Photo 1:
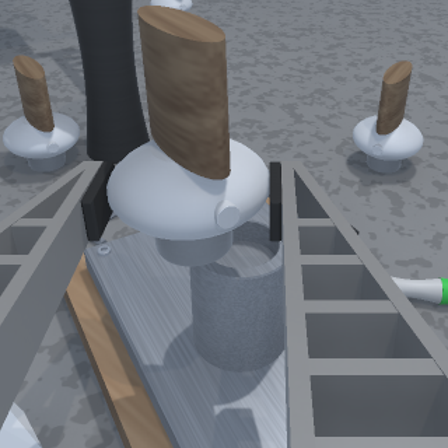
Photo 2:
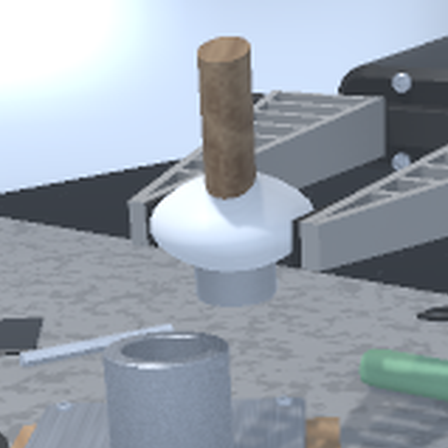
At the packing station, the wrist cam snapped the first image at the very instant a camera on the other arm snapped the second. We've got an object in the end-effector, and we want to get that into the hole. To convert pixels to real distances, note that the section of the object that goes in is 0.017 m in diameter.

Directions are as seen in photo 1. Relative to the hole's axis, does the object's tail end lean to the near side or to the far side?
Far side

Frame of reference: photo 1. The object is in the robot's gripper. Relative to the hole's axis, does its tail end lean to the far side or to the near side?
Far side

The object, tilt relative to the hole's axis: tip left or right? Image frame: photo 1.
Right

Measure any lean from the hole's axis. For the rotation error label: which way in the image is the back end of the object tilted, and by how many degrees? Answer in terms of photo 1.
Left, 2°

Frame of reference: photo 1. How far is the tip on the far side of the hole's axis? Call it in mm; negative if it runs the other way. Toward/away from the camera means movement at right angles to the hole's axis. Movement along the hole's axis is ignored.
-11.7

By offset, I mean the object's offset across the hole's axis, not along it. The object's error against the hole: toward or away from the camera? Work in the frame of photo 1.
Toward
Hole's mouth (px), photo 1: [241, 242]
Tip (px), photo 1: [194, 244]
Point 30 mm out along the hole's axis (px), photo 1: [242, 136]
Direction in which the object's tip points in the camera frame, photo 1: [0.00, 0.88, 0.47]
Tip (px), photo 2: [236, 294]
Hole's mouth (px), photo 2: [165, 347]
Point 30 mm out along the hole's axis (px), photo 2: [156, 202]
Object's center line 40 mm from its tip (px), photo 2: [226, 97]
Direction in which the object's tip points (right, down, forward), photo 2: [0.05, 0.89, 0.46]
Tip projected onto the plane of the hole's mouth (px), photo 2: [238, 337]
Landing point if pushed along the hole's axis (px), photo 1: [196, 275]

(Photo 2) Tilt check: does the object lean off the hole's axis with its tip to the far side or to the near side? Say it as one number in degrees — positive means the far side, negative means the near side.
4

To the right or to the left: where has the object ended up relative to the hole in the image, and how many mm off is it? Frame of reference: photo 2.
To the right, 15.4 mm
